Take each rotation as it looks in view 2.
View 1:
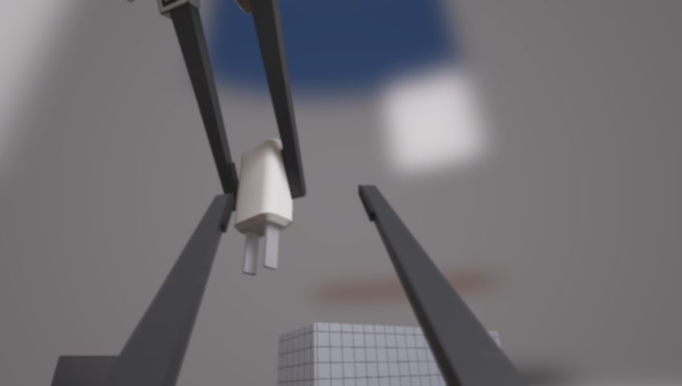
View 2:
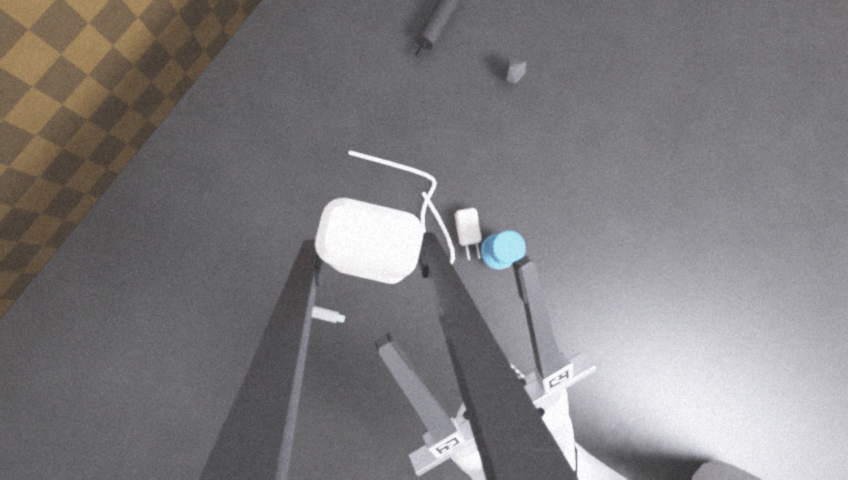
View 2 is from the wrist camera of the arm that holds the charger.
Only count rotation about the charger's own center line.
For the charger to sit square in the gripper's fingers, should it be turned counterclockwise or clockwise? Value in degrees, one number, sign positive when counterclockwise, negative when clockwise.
17
